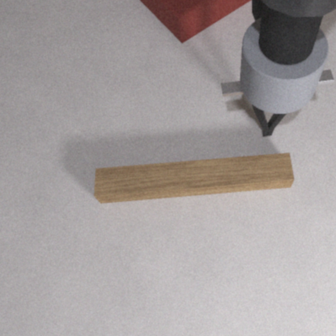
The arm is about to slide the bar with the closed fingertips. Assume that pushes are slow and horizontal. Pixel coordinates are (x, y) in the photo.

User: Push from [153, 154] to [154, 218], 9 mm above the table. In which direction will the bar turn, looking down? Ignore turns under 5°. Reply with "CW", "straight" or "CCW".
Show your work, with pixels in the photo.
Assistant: In the photo, it goes mostly down.
The center of mass is at [195, 178].
The push's line passes left of the center of mass.
Pushing down, left of the center of mass, turns it counterclockwise.
Answer: CCW
